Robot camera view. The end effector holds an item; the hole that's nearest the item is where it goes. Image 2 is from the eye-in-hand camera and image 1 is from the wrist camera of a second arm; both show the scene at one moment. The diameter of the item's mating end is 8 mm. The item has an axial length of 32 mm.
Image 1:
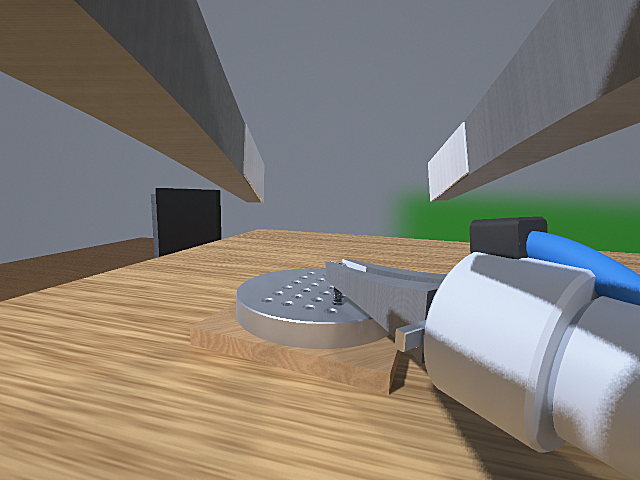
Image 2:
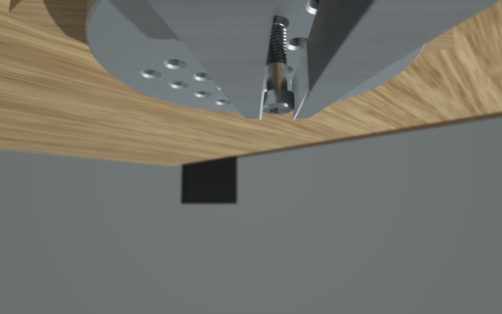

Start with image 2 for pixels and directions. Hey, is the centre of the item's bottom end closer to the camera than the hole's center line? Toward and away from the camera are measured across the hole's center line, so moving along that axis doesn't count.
No
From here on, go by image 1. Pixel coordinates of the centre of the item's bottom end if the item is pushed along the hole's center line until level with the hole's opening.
x=337, y=302
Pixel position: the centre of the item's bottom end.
x=337, y=301
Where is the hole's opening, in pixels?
x=338, y=303
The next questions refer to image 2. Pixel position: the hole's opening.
x=274, y=24
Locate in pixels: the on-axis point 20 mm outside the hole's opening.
x=276, y=74
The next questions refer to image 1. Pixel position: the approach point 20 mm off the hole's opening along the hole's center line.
x=339, y=279
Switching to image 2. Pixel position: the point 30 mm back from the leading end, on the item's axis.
x=277, y=104
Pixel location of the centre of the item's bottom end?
x=275, y=28
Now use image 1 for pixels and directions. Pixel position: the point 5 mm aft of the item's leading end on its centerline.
x=337, y=295
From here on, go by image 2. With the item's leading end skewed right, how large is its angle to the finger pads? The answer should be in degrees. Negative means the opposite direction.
0
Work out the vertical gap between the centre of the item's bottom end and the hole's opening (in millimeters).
1.0 mm
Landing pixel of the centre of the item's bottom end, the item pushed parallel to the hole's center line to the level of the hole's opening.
x=275, y=25
